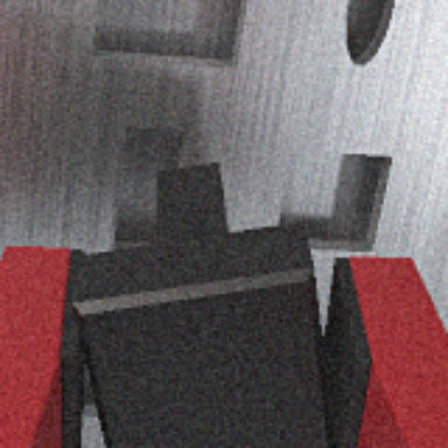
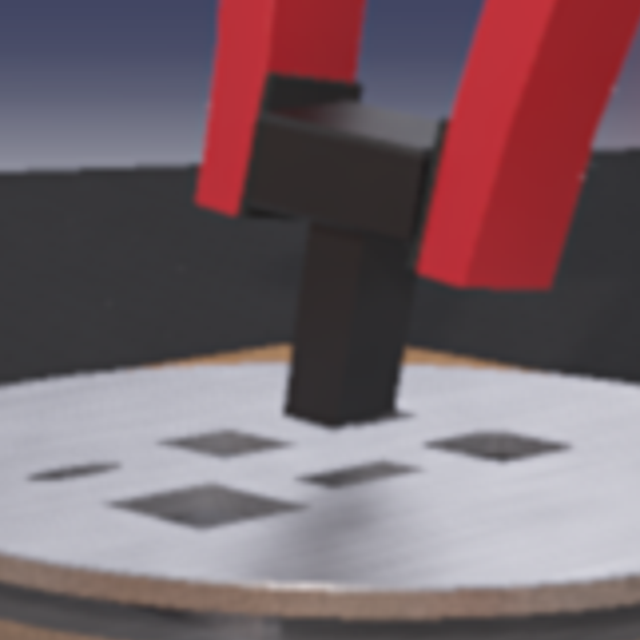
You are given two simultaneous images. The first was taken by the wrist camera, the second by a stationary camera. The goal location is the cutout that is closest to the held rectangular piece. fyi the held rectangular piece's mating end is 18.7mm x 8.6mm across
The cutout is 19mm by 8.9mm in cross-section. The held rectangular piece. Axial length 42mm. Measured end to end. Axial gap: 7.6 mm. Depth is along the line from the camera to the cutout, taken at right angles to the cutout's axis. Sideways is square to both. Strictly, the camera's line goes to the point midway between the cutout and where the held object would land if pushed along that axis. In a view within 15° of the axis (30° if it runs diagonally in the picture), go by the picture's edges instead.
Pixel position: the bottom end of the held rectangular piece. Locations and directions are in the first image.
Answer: (198, 228)
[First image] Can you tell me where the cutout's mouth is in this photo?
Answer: (150, 192)
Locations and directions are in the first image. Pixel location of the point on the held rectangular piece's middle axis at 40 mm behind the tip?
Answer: (209, 382)
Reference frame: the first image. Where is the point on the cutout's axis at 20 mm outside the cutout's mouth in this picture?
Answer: (172, 251)
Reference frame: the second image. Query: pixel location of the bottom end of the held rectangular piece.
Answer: (339, 413)
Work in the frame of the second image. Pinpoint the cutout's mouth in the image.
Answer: (359, 474)
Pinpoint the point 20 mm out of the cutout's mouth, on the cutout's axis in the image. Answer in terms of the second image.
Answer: (361, 333)
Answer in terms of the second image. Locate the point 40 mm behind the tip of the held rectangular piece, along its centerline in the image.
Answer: (381, 137)
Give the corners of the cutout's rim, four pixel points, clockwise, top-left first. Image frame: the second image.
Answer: (288, 478), (383, 459), (428, 469), (334, 489)
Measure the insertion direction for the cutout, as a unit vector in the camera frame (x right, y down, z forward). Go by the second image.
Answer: [-0.01, 0.98, 0.18]
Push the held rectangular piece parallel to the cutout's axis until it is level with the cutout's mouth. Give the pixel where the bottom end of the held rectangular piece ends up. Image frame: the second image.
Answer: (339, 465)
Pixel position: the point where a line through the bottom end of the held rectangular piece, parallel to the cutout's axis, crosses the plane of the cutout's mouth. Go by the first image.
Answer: (189, 207)
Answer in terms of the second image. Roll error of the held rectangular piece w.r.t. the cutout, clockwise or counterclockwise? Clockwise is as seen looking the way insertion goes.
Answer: counterclockwise
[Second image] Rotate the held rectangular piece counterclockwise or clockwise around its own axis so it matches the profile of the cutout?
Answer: clockwise
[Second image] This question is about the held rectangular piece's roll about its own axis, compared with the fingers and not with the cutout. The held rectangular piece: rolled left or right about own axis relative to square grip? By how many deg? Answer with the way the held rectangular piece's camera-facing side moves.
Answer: right, 12°
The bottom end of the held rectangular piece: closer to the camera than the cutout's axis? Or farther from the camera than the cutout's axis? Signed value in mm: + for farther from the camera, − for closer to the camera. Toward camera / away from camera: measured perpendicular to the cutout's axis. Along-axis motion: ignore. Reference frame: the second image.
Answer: 5.5
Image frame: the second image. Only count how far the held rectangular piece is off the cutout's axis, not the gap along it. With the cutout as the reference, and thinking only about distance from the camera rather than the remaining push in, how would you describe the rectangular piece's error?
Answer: Further from the camera than the target
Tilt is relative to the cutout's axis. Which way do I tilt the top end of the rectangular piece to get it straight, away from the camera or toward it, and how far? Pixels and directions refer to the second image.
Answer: Away from the camera, 4 degrees
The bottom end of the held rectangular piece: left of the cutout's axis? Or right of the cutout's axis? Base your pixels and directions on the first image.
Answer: right
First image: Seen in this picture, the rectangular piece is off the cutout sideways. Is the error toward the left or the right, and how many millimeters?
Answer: Toward the right, 4.4 mm
